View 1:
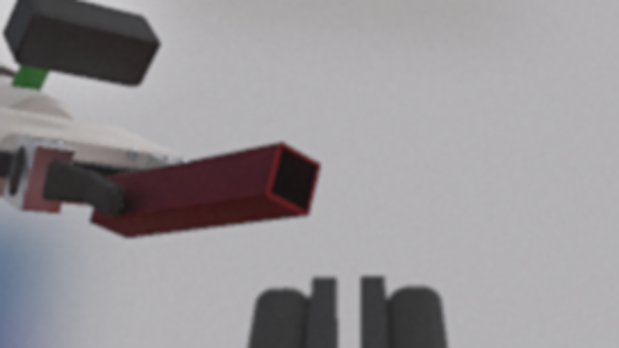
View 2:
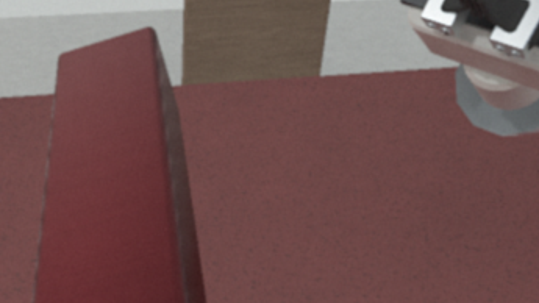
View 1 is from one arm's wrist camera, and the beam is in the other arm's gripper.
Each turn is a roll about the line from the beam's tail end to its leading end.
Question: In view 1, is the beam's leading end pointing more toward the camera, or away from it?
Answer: toward

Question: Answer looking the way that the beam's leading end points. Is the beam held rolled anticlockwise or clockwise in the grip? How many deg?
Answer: 16 deg anticlockwise
